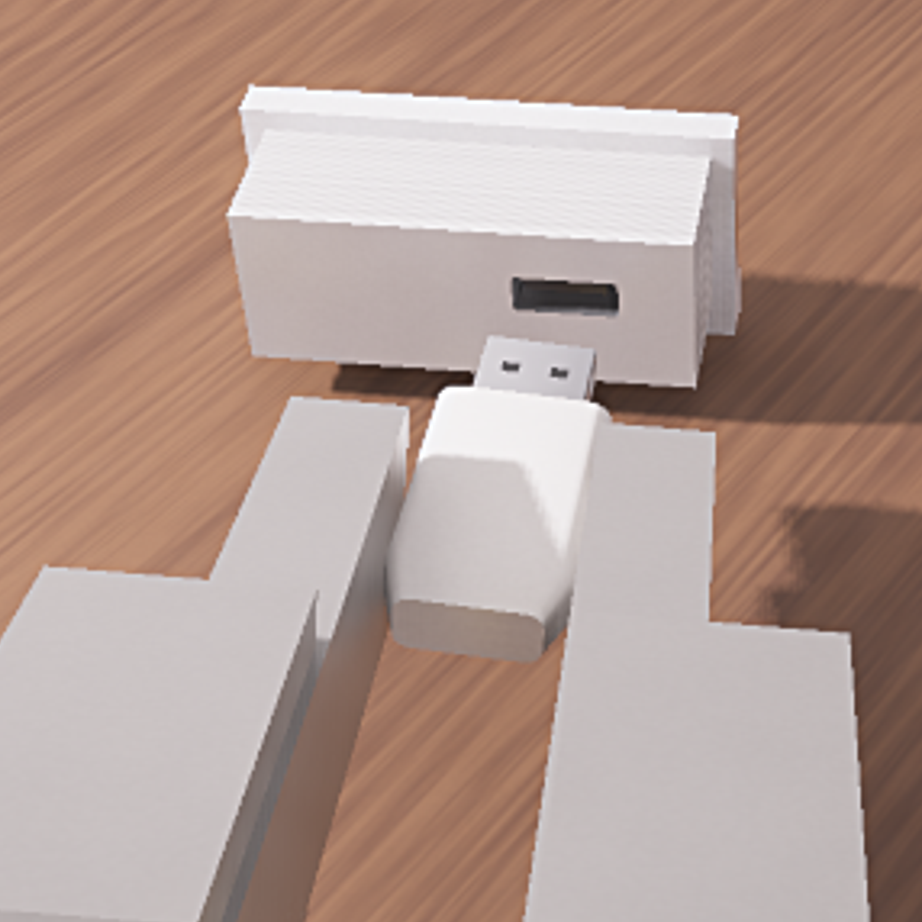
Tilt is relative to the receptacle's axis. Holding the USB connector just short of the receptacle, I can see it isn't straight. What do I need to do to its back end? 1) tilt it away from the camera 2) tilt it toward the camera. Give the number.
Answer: 1

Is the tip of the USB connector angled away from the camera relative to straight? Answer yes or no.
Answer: yes

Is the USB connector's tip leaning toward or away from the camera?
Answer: It's leaning away from the camera.

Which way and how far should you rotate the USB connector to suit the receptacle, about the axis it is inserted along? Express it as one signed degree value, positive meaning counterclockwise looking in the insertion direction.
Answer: +5°

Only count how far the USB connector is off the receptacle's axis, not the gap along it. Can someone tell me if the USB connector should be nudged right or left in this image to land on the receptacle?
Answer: It should be nudged right.

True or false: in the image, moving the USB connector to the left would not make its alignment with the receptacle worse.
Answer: False

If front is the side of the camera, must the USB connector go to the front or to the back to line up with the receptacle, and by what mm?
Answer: To the back, 4 mm.
